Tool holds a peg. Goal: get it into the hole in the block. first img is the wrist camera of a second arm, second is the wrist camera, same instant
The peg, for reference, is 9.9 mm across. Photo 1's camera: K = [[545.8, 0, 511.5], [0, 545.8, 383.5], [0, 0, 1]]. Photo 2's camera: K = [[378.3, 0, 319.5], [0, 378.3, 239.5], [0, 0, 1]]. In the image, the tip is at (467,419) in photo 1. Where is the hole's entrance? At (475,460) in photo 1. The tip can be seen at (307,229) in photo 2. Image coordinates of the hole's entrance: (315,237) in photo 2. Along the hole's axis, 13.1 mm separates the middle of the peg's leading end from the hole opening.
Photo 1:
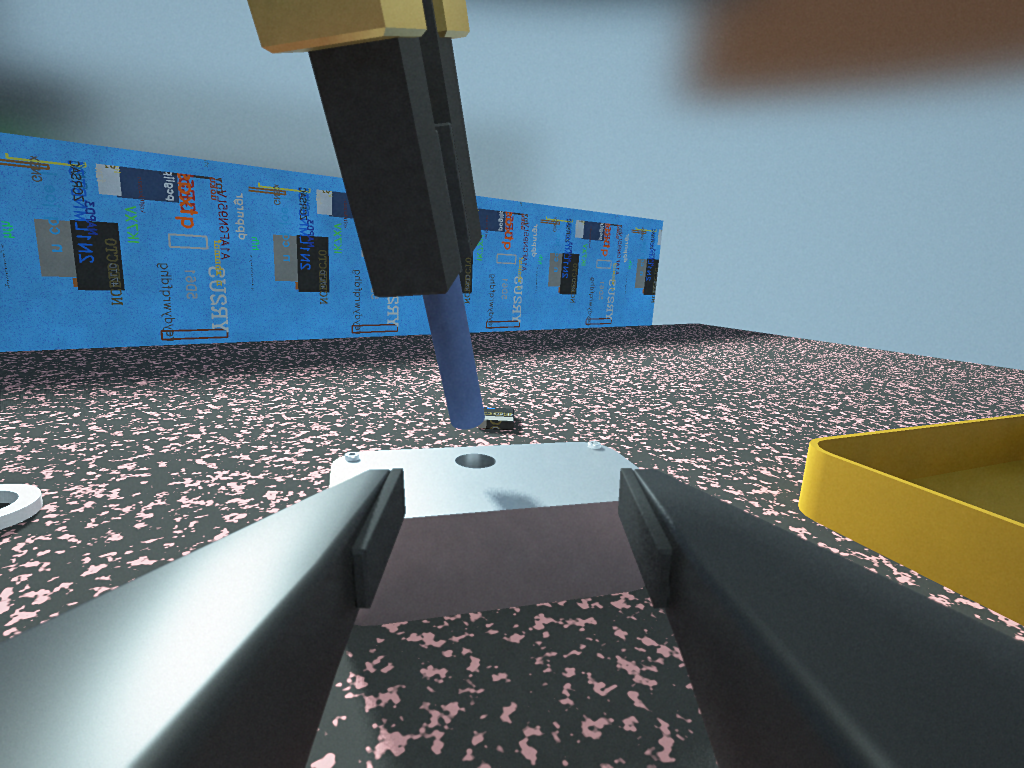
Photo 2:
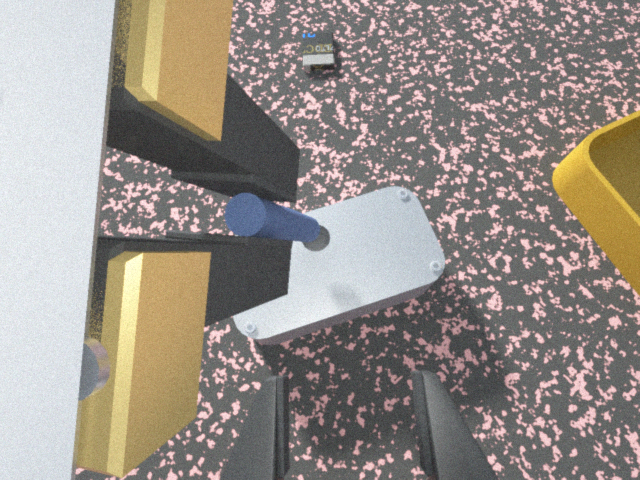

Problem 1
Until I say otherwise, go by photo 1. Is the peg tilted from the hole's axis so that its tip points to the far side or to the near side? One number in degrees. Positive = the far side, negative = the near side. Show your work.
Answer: If it were straight, the peg would be seen about 73° from end-on
It's seen about 56° from end-on
Its upper end leans 73 - 56 = 17° to the near side, so its tip points to the far side
Answer: 17
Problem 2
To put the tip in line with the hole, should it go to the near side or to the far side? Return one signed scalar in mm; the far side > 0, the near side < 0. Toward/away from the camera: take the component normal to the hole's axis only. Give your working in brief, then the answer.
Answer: Photo 1: tip at (467,419), hole at (475,460)
Photo 2: tip at (307,229), hole at (315,237)
Let g be the gap along the axis, d the offset away from photo 1's camera, and s the offset to the right in photo 1
s ≈ -2.7 mm
In photo 1 it looks 11.7 mm out along the axis: 0.93 g + 0.36 d = 11.7
In photo 2 it looks 3.6 mm out along the axis: 0.36 g + 0.93 d - 0.04 s = 3.6
Solving: g = 13.1 mm, d = -1.3 mm
Answer: 1.3
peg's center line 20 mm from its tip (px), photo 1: (455,358)
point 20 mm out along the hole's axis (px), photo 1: (478,395)
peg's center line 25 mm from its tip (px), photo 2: (288,225)
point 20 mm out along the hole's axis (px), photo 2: (312,218)
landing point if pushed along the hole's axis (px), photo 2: (309,241)
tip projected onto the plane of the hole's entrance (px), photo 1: (466,462)
